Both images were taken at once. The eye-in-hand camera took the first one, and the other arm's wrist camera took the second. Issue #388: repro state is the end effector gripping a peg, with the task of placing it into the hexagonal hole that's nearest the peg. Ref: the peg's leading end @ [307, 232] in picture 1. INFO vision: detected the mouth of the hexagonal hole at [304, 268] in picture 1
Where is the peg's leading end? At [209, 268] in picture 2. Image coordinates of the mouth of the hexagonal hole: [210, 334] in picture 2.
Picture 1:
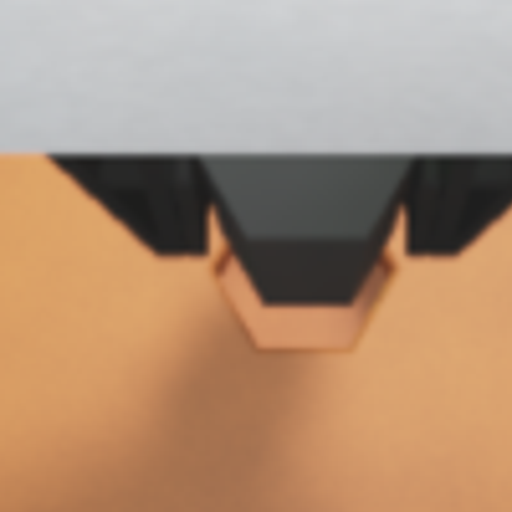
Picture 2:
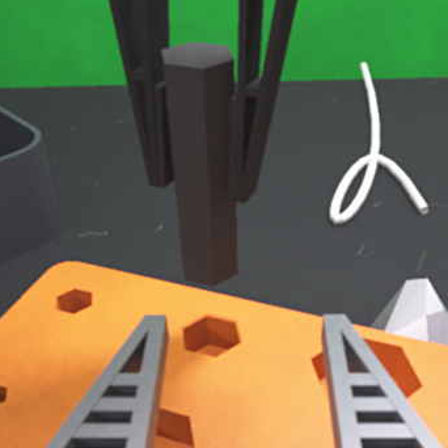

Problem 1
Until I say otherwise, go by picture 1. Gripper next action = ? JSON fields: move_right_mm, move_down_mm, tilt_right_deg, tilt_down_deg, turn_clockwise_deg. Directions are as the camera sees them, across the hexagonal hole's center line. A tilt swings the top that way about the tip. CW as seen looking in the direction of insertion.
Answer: {"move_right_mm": -0.4, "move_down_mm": 0.8, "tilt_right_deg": 0, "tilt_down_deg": 0, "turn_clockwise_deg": 0}
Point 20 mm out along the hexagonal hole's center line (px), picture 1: [303, 247]
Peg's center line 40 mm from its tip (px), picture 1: [307, 173]
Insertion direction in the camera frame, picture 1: [0.00, 0.14, 0.99]
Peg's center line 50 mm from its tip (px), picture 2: [199, 96]
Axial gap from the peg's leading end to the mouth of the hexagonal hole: 26 mm
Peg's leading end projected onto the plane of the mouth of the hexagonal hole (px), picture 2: [212, 333]
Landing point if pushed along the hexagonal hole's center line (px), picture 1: [307, 261]
